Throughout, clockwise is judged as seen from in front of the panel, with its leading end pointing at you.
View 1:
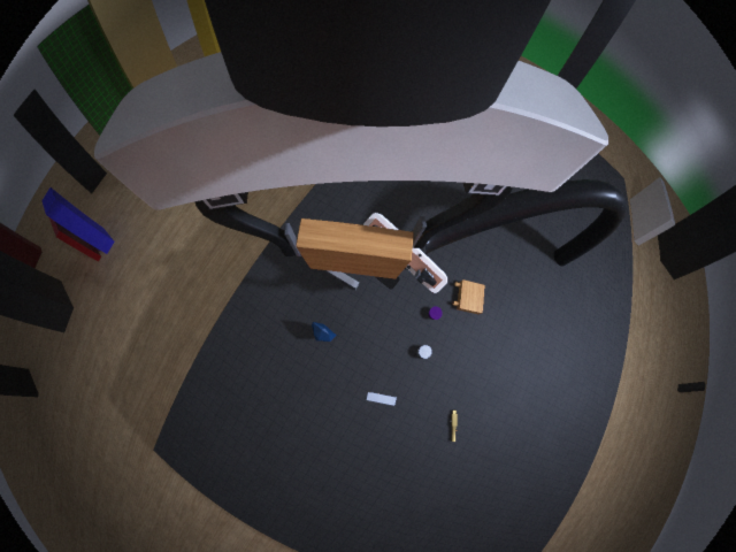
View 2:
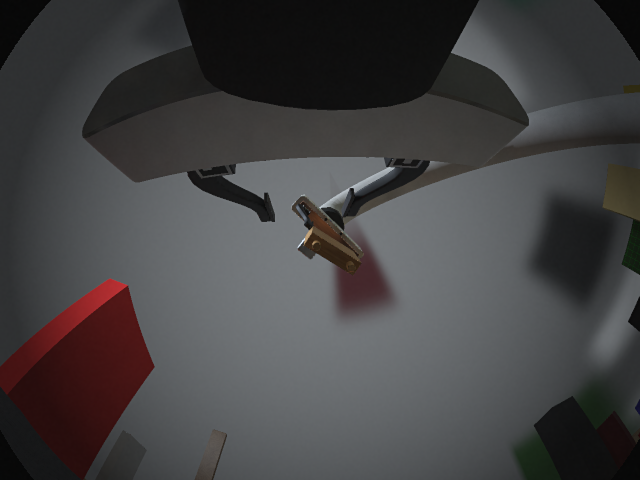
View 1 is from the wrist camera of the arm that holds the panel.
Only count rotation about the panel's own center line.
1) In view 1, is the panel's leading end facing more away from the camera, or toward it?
away
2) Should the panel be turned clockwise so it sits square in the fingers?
yes
